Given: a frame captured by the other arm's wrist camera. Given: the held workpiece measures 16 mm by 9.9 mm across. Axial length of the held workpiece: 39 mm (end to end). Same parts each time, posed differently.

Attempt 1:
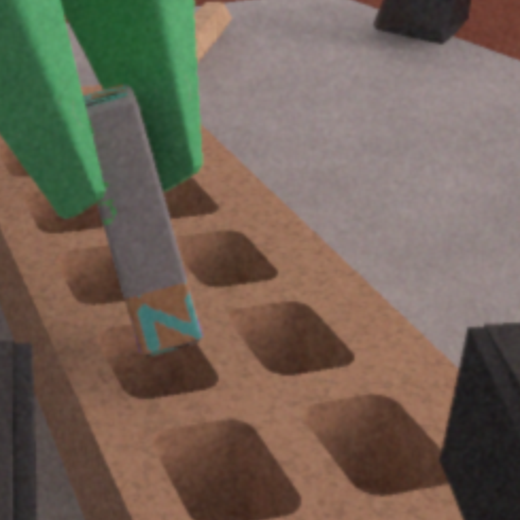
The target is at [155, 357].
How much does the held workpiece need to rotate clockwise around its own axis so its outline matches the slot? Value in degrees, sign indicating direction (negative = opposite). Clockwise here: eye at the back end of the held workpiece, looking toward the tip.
-13
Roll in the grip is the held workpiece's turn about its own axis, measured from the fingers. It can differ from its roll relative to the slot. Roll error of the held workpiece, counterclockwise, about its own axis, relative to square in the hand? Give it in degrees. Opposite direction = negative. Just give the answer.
-31
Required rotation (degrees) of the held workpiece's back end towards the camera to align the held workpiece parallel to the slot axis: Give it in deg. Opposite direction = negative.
10
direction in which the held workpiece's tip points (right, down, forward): [0.27, 0.96, 0.07]

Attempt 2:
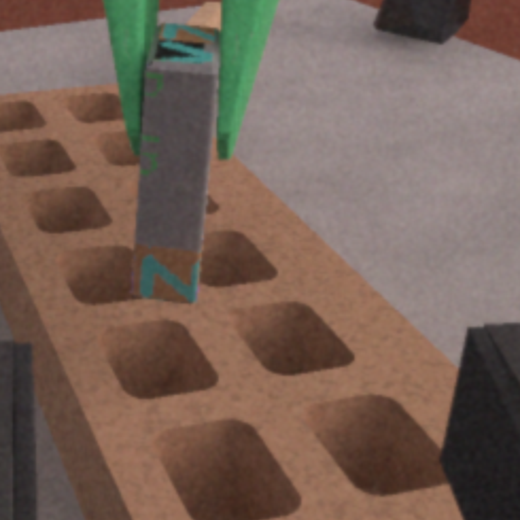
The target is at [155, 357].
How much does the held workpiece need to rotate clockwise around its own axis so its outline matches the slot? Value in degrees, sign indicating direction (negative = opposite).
-24
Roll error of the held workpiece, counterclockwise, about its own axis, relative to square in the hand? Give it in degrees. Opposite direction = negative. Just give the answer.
0
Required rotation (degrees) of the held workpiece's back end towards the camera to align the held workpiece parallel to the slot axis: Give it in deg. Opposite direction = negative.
-6
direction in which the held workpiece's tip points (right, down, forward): [-0.04, 0.93, 0.37]

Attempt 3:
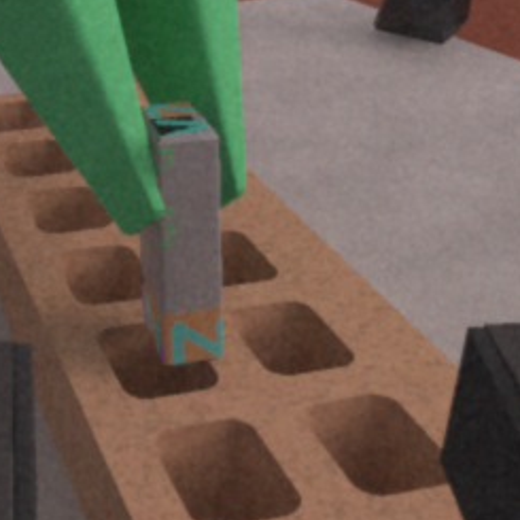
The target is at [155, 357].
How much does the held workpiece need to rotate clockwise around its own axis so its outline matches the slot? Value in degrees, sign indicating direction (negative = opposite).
-5
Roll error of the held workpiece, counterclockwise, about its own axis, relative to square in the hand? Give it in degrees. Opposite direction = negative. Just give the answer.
-17
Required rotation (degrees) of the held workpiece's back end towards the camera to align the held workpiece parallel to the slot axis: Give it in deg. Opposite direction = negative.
0
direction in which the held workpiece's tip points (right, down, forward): [0.05, 0.96, 0.26]

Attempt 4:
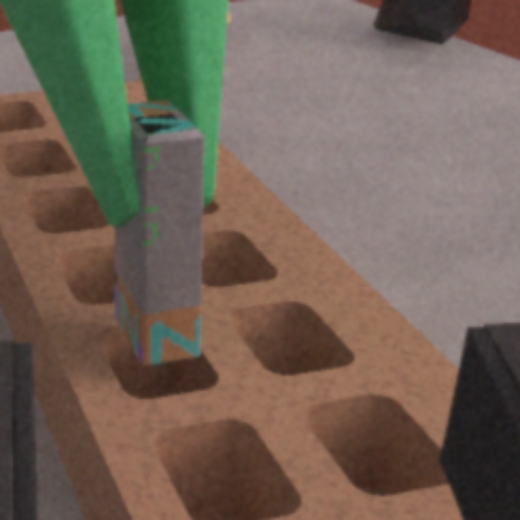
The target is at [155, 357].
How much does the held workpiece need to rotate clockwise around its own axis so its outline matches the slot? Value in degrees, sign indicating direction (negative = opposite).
0
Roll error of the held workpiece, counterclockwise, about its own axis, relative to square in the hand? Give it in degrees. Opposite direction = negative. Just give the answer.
0
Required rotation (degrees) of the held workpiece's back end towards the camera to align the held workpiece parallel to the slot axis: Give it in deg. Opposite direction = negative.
0
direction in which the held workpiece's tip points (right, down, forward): [0.01, 0.96, 0.27]

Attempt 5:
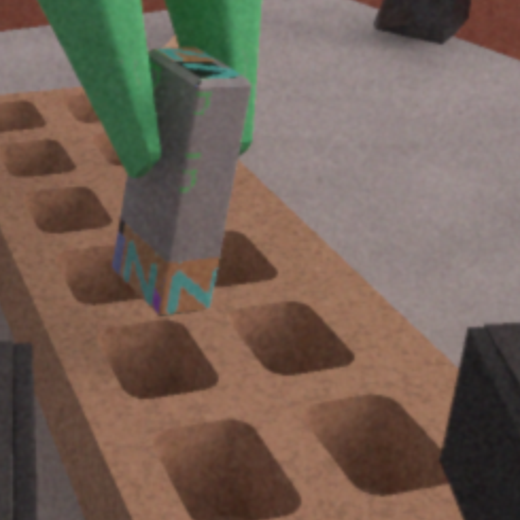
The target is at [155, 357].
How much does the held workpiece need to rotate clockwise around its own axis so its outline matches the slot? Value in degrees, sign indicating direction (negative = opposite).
11
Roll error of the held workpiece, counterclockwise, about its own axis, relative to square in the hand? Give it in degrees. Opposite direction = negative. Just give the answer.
11
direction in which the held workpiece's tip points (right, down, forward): [-0.13, 0.95, 0.27]

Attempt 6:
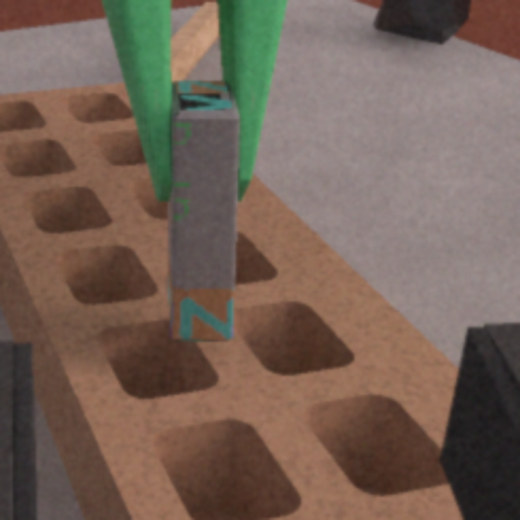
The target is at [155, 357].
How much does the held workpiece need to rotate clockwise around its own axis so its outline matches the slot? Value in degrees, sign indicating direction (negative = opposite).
-17
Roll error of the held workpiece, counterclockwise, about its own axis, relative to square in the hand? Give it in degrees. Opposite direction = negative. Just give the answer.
0
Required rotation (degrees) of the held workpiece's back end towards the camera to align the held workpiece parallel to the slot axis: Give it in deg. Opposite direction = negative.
0
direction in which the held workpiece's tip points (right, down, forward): [0.01, 0.96, 0.27]

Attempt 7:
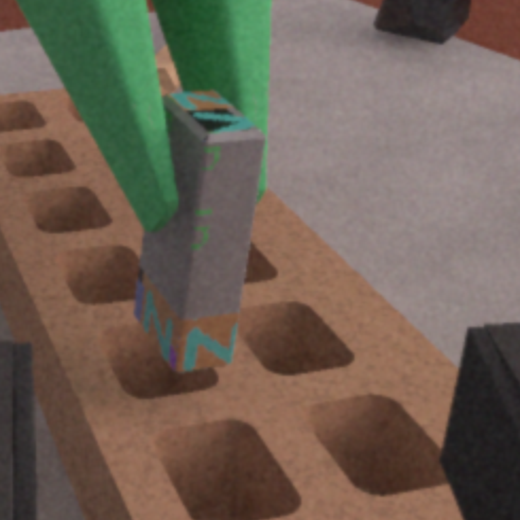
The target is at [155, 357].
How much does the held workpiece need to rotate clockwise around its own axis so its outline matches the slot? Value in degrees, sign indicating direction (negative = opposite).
6
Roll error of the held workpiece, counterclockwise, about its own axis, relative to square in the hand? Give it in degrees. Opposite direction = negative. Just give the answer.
6
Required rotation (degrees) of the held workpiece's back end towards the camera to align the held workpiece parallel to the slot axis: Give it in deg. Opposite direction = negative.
-3
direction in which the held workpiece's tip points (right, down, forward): [-0.08, 0.94, 0.33]

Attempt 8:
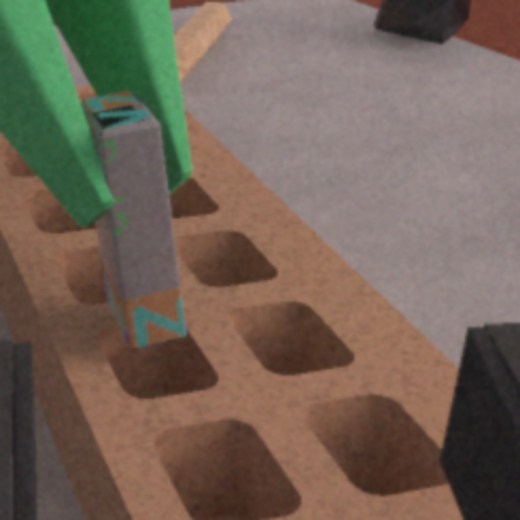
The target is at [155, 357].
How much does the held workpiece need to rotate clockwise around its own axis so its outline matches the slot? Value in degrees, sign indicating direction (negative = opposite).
-3
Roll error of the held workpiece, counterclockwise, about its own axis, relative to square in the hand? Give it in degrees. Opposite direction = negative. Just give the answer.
-16
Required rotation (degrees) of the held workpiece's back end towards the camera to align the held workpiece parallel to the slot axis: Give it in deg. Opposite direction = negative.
-2
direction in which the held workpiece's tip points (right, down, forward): [0.14, 0.95, 0.29]
